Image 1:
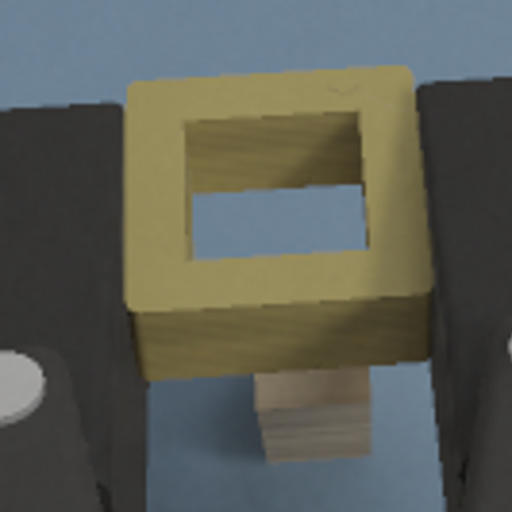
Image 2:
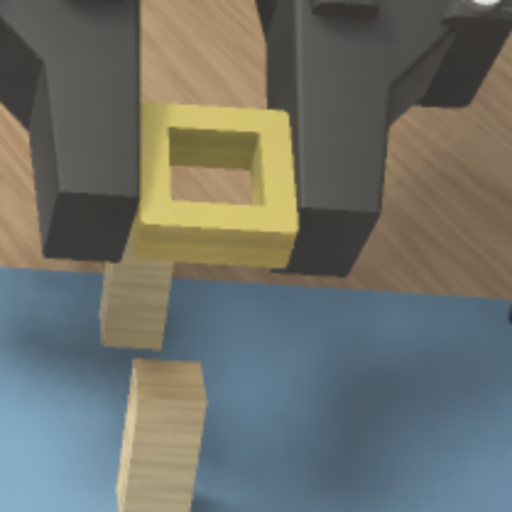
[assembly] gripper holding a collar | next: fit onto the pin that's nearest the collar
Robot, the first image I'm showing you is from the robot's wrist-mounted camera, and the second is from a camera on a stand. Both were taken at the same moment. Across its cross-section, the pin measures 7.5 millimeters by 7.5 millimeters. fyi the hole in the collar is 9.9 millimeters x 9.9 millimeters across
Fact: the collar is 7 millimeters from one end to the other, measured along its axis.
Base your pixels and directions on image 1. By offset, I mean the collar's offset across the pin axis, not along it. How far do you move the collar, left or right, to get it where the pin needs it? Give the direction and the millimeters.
1.2 mm right
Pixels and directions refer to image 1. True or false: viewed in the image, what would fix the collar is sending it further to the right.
True
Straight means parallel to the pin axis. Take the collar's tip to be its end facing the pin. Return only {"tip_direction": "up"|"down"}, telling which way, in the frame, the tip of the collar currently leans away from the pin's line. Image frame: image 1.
{"tip_direction": "down"}
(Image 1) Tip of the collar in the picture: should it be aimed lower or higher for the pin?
higher
